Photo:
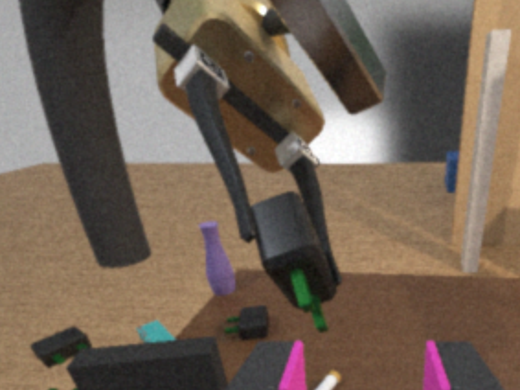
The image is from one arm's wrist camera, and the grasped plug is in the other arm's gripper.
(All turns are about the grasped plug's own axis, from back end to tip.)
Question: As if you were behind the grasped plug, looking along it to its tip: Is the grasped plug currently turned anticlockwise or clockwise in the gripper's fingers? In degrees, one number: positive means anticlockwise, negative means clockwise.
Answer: 26
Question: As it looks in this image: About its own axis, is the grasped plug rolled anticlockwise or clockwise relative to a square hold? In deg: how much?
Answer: Clockwise, 26 deg
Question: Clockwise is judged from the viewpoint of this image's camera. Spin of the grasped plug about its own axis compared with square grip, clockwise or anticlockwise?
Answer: Clockwise
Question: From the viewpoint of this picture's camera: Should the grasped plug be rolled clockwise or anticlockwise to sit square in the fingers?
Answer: Anticlockwise
